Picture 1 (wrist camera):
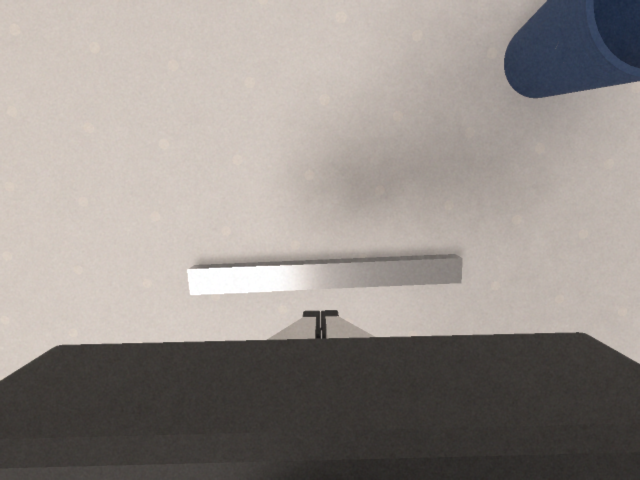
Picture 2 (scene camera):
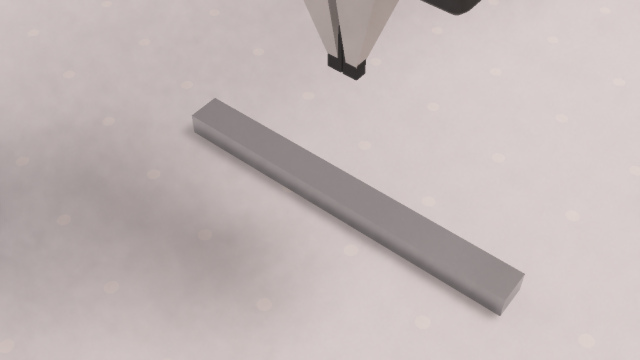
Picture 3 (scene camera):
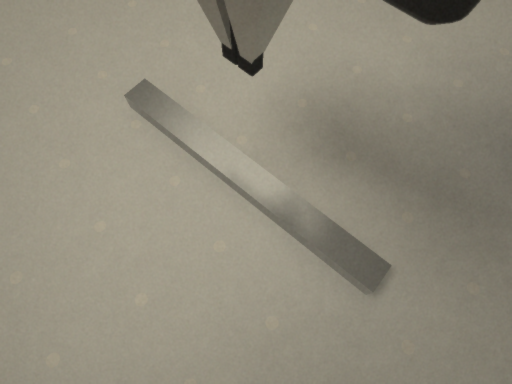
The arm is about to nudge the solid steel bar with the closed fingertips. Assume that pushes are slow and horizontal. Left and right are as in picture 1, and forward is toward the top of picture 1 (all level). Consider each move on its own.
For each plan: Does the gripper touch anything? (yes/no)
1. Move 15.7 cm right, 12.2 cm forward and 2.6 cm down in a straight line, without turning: yes
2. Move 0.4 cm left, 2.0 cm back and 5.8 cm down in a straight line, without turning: no
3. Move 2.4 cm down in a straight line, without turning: no
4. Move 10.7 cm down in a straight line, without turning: yes
